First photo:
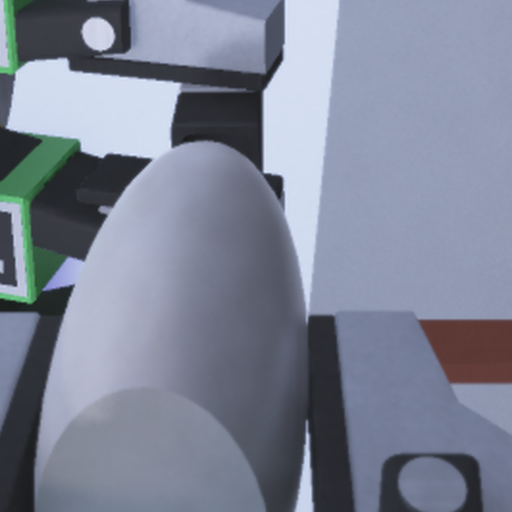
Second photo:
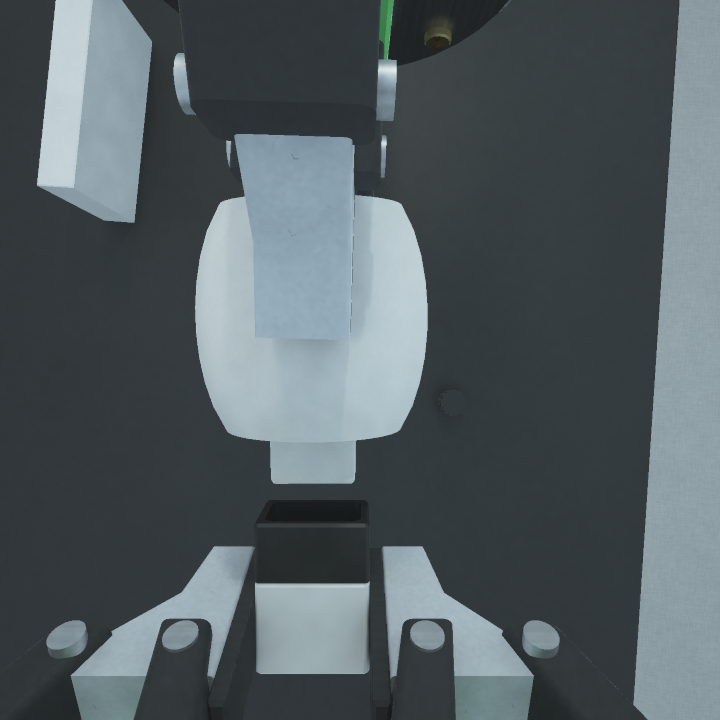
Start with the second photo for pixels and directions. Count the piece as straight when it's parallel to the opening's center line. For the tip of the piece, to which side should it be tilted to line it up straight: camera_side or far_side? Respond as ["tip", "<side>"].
["tip", "camera_side"]
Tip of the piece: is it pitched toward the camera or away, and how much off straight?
Away, 3°
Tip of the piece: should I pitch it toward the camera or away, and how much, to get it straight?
Toward, 3°
